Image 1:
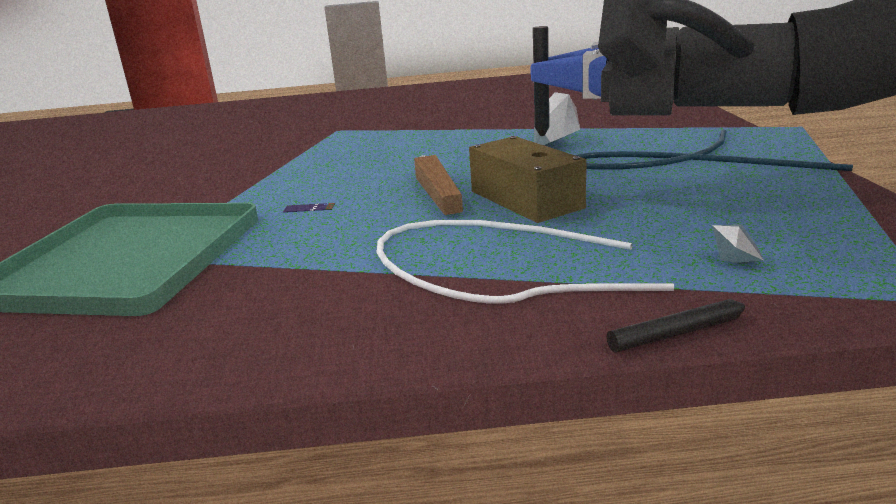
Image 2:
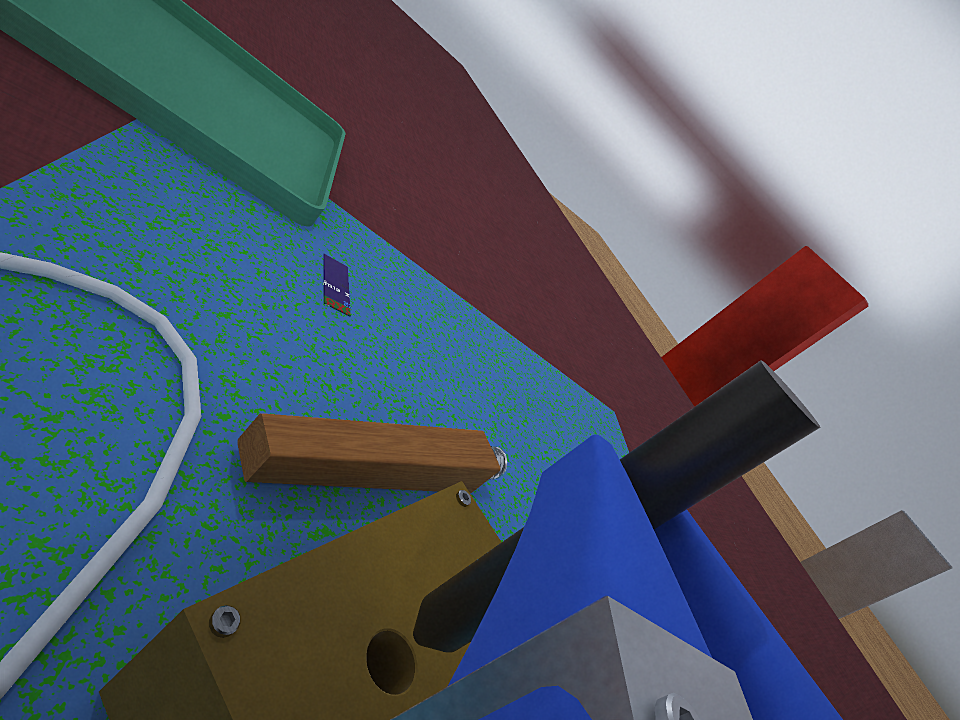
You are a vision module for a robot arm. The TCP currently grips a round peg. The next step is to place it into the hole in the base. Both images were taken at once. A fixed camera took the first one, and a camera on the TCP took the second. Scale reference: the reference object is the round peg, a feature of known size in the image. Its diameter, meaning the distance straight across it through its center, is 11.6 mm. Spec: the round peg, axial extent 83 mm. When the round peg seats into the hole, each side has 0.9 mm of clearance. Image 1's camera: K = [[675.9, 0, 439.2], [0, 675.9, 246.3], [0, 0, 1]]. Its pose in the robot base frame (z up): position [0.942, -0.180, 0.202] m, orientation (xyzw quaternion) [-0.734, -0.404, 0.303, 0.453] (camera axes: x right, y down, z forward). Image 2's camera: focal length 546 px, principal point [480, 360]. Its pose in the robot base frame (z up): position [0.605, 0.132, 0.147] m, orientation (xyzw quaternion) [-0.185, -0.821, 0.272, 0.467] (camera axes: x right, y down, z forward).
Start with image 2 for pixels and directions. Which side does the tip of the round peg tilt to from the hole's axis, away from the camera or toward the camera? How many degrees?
0.0°
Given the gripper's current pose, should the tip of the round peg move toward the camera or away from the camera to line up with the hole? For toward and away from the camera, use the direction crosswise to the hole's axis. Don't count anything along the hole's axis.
Away
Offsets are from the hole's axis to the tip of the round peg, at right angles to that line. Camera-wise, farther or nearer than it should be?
Nearer
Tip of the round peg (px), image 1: [542, 135]
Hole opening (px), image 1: [539, 154]
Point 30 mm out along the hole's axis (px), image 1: [539, 117]
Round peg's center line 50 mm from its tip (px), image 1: [541, 71]
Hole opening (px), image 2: [392, 660]
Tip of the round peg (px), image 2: [420, 635]
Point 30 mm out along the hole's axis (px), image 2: [482, 602]
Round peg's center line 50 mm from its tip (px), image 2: [610, 511]
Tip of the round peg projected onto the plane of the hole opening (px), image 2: [371, 668]
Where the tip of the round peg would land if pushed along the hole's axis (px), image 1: [542, 156]
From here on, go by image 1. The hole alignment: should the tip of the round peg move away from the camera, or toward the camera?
Away
